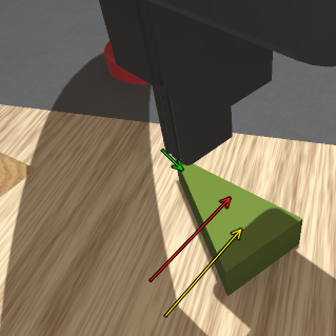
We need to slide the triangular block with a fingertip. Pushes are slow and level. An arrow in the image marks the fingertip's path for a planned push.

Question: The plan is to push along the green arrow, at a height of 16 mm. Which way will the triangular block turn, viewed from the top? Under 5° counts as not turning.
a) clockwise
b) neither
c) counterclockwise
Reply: b
